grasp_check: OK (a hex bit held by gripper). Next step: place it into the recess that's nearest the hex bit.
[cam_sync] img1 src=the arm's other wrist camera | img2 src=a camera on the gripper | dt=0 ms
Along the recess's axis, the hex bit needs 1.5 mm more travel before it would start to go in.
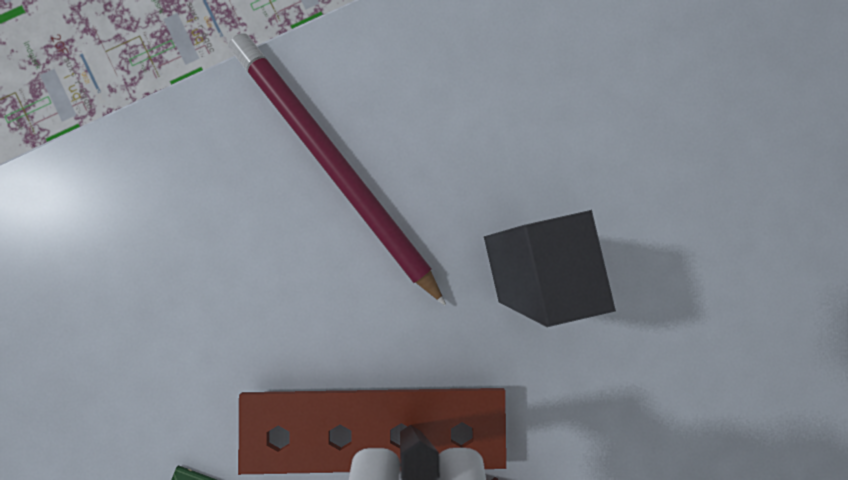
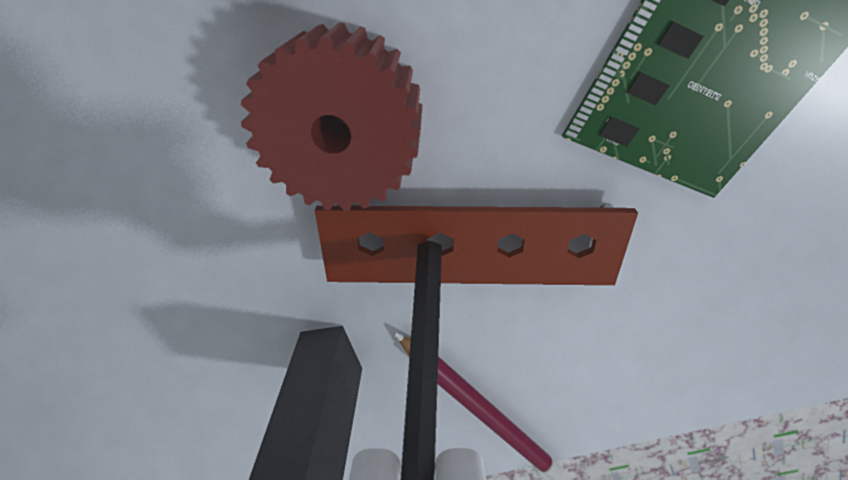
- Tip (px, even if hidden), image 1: [410, 437]
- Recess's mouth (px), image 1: [401, 436]
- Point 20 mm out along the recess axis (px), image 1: [399, 459]
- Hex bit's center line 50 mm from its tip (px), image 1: [414, 450]
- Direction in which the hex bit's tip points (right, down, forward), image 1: [-0.05, 0.36, 0.93]
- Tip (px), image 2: [429, 247]
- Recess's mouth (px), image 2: [440, 245]
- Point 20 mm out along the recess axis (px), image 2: [440, 282]
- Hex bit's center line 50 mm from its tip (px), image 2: [422, 395]
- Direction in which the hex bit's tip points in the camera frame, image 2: [0.05, -0.80, 0.60]
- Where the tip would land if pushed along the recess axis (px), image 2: [429, 244]
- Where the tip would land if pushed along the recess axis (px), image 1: [410, 436]
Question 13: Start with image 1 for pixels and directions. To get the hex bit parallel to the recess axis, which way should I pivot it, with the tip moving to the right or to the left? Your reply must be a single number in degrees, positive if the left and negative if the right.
-1
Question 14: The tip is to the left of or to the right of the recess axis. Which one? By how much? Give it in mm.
Right, 3.6 mm
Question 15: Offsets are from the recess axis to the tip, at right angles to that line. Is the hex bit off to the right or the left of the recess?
It's off to the right.
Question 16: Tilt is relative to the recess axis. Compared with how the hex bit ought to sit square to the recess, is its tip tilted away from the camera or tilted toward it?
Away from the camera
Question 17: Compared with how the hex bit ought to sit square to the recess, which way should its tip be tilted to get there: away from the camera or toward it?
Toward it
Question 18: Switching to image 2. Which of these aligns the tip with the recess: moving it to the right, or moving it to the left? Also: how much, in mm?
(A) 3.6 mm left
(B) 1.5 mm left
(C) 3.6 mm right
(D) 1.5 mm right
C
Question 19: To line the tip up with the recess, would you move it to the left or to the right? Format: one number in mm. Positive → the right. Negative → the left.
3.6
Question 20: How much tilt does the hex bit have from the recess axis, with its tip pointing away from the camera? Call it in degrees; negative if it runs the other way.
-19
